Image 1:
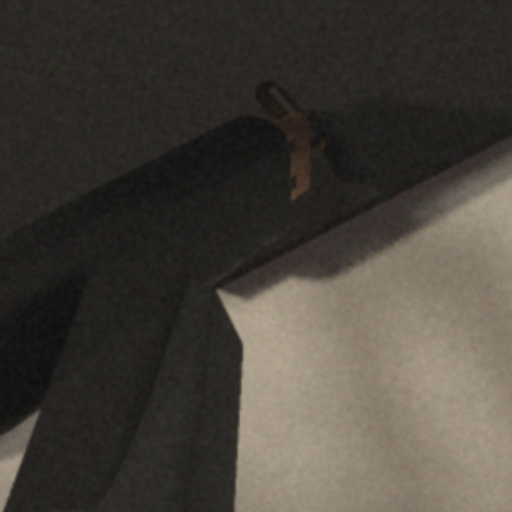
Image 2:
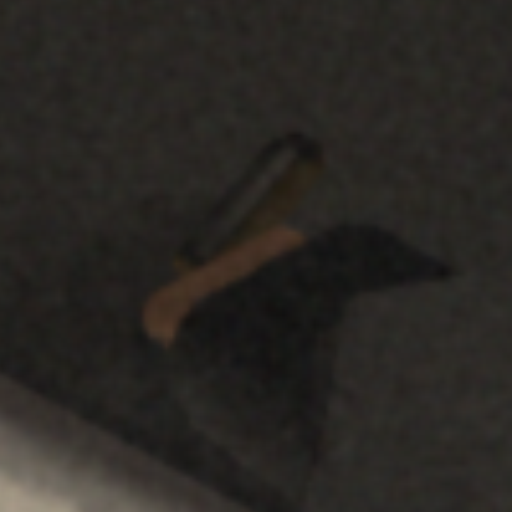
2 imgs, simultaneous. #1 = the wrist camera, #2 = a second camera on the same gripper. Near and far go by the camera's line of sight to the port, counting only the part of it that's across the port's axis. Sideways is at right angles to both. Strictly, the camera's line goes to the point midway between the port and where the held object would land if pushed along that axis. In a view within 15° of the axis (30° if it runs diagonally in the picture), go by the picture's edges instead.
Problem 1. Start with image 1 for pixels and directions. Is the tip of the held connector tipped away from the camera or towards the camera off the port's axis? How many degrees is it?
away, 6.7 degrees

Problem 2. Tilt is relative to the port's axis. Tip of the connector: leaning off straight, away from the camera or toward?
Away

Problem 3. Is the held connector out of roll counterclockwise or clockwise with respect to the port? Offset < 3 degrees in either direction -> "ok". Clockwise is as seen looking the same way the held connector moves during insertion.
clockwise

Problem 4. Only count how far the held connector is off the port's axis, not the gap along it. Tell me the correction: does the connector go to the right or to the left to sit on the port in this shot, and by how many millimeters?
To the left, 2.5 millimeters

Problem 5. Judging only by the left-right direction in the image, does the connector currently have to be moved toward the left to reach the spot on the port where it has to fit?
Yes

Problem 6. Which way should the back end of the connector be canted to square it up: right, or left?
It should be canted right.

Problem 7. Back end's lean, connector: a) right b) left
b

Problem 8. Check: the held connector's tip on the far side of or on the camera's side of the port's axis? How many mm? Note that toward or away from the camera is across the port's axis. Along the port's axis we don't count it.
far side, 1.2 mm

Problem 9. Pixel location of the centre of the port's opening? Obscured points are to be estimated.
(290, 117)

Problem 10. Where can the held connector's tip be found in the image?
(299, 151)

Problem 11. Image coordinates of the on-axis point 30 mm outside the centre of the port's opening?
(151, 329)

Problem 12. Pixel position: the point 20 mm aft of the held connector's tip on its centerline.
(170, 230)

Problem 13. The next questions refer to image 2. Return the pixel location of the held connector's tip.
(221, 282)

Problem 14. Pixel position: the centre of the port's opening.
(250, 212)

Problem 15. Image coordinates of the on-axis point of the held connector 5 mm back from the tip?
(268, 313)

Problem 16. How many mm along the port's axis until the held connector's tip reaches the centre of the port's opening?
2.3 mm

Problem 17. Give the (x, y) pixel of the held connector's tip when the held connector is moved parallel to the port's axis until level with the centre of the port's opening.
(209, 256)

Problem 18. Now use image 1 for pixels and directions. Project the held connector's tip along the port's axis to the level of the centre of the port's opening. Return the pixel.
(307, 138)

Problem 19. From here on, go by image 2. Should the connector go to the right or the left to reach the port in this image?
The right

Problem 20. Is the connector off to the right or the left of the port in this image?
The left
